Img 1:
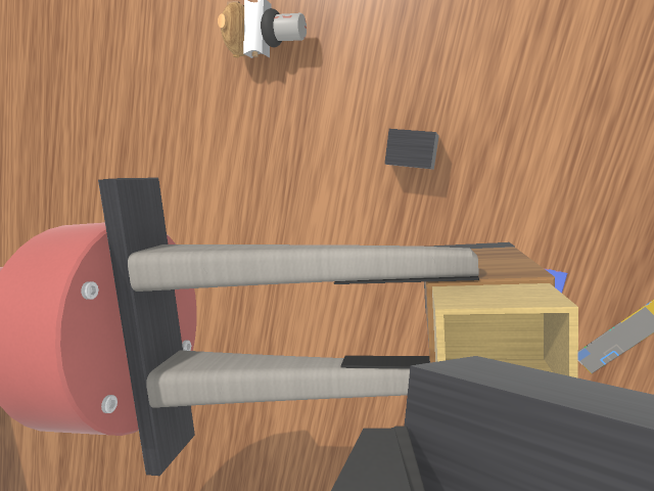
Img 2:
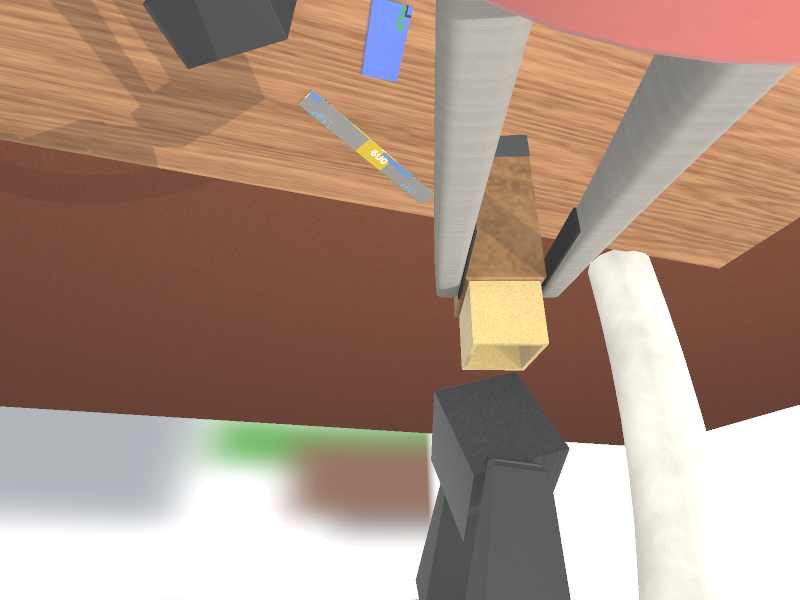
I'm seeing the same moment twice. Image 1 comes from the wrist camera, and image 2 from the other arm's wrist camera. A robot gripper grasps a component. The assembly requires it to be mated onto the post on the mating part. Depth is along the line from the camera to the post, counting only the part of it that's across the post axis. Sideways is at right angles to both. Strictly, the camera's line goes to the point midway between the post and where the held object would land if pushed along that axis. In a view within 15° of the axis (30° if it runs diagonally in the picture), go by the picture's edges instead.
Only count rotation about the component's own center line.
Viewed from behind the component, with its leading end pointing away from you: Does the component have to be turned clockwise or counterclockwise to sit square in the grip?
counterclockwise
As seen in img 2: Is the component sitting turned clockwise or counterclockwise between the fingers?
clockwise
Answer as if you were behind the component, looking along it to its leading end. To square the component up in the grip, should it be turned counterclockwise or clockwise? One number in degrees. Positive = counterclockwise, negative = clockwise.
10
